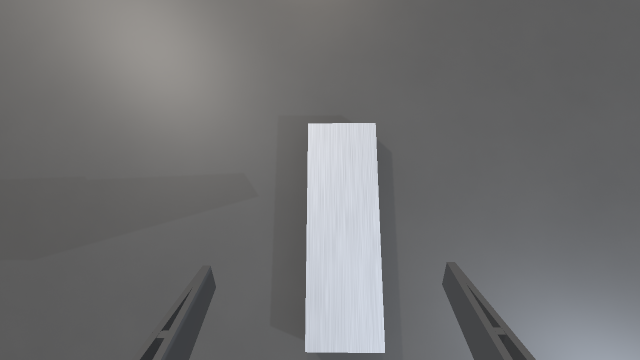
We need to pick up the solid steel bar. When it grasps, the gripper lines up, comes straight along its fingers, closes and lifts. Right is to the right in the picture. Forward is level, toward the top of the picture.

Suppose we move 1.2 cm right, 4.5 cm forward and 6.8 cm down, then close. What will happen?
It's held firmly, and lifts cleanly.
